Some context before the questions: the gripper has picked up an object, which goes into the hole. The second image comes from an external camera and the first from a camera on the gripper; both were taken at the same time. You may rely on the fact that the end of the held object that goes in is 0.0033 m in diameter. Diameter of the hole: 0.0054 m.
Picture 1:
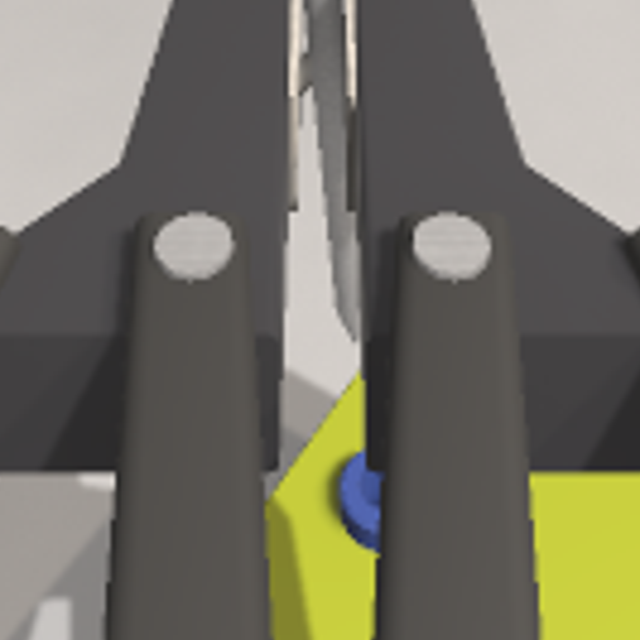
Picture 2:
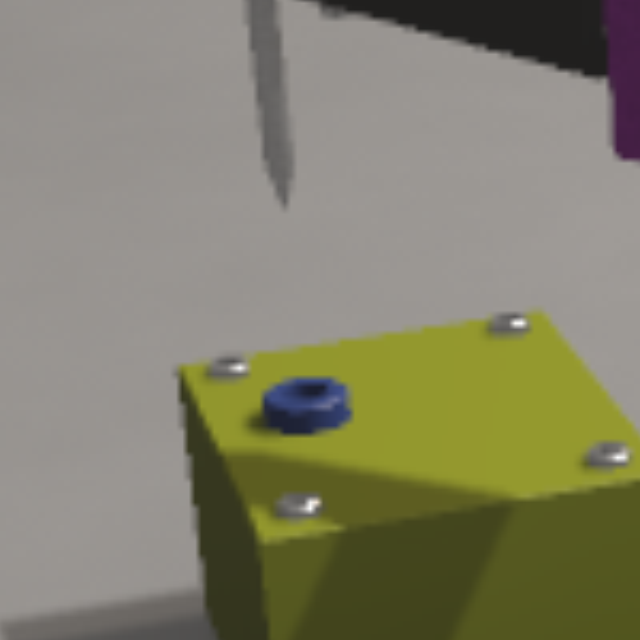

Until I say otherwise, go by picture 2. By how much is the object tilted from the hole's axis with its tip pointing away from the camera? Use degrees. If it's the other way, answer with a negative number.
4
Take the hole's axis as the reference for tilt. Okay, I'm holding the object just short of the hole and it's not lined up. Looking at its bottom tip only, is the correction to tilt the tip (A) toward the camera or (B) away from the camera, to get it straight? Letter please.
A
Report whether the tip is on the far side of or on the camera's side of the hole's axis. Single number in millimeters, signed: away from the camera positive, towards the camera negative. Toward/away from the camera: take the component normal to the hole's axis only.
-4
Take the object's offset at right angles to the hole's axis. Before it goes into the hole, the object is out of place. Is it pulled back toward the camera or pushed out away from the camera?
Pulled back
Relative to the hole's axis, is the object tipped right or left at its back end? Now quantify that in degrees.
Left, 1°
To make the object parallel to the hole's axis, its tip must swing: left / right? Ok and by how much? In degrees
Left, 1°
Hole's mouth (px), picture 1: [384, 484]
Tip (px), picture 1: [356, 343]
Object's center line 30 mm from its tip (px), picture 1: [332, 103]
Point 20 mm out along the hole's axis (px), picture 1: [381, 341]
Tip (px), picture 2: [285, 208]
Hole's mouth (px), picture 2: [305, 391]
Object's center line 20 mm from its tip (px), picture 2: [264, 32]
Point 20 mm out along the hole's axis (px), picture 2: [287, 223]
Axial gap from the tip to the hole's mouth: 23 mm
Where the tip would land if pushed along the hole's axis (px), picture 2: [305, 404]
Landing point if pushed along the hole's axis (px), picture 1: [360, 511]
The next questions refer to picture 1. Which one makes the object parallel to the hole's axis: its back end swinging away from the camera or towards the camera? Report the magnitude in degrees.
Away, 3°
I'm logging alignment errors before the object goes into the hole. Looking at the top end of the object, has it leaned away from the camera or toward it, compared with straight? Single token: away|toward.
toward
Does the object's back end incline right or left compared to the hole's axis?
Left
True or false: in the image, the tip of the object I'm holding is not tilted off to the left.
True
